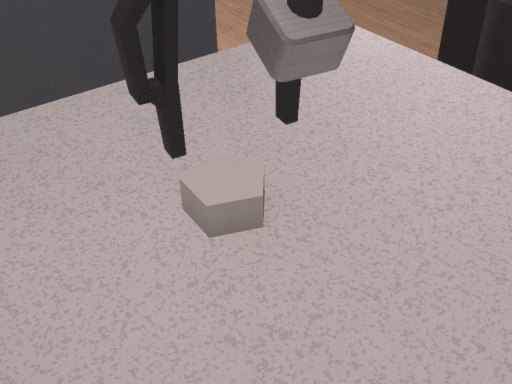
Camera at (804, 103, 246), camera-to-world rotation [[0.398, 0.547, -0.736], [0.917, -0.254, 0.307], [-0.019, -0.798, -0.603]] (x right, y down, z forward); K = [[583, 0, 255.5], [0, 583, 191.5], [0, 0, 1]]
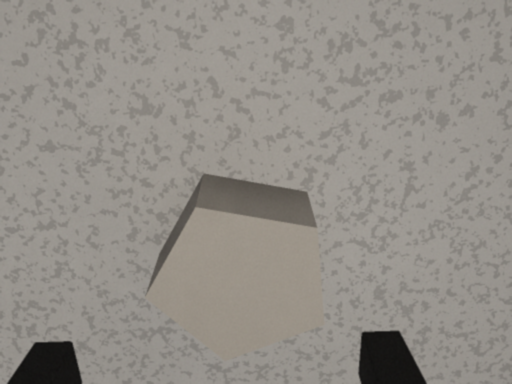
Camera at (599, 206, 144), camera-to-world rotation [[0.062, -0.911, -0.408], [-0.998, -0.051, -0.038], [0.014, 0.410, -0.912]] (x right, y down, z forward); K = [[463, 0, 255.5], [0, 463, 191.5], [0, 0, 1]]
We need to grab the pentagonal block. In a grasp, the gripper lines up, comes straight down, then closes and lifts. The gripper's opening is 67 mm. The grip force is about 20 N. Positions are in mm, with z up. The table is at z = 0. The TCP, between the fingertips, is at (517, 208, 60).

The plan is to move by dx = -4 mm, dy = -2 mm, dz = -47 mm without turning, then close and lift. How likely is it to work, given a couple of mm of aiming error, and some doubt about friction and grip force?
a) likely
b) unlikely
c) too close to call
a

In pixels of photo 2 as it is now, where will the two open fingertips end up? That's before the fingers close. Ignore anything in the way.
(132, 266) and (333, 260)
